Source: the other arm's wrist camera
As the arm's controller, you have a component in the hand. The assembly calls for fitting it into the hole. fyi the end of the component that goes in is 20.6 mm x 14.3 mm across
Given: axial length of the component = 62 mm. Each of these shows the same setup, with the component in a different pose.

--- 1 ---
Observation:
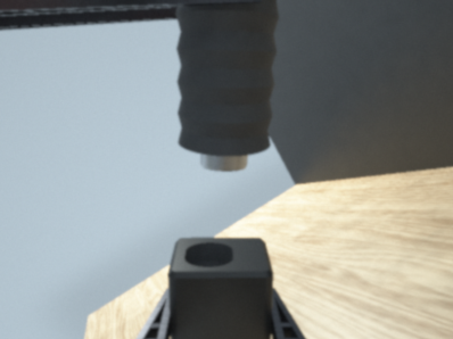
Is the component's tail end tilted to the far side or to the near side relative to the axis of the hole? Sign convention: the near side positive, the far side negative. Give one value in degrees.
2

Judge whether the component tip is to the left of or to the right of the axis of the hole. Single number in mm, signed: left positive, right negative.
-4.8

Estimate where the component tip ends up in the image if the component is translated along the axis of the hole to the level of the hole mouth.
(223, 249)

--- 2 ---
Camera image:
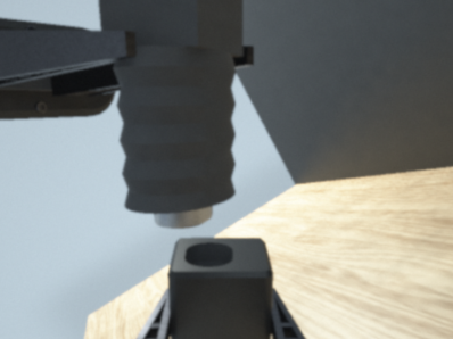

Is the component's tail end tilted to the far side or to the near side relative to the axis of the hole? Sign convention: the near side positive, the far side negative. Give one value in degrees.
-3

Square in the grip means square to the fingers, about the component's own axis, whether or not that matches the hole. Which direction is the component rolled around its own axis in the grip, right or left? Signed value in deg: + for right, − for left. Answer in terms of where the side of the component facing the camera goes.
20

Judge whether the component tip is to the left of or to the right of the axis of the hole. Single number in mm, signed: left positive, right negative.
7.4

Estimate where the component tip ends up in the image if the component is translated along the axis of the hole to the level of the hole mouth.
(185, 265)

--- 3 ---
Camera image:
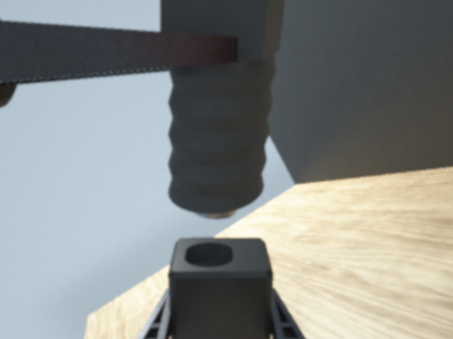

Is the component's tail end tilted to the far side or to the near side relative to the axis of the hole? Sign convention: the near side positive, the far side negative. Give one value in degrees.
7

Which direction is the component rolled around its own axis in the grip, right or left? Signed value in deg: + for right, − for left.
0

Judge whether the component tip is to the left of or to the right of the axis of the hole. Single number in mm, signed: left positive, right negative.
-2.5

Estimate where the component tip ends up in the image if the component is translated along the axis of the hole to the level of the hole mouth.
(216, 253)

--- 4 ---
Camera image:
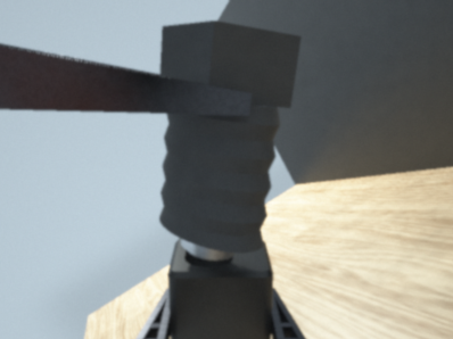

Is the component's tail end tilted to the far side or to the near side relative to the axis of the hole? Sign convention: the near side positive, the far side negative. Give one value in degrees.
-2

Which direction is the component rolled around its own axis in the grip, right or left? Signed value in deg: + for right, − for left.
30

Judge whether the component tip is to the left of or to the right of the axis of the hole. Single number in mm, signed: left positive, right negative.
0.6

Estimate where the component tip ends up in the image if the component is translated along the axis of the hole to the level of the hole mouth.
(207, 258)

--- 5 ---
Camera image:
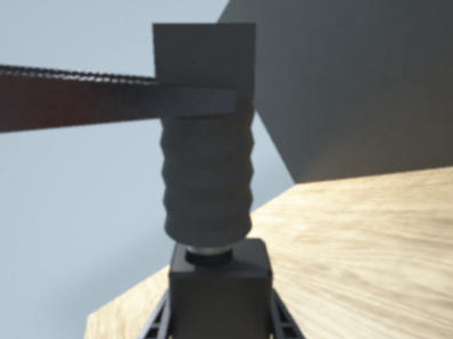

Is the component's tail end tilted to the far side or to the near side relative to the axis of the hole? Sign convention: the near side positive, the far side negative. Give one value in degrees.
0

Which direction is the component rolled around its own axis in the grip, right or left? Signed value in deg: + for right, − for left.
0

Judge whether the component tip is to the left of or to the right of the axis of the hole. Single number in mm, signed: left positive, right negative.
0.0

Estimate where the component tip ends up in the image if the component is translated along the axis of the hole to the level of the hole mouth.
(209, 254)

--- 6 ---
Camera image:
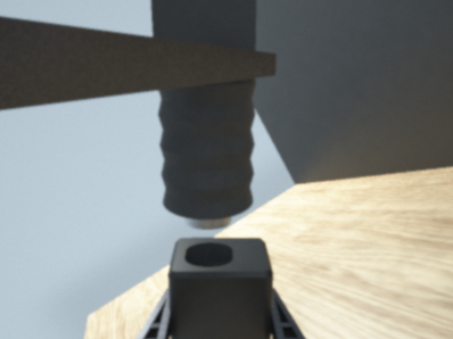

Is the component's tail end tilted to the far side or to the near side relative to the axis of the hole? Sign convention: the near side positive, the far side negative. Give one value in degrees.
0

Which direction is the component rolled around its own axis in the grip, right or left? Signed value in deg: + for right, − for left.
-31

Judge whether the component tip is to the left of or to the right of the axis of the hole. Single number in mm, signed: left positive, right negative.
0.0

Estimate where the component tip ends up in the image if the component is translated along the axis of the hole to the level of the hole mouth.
(209, 254)
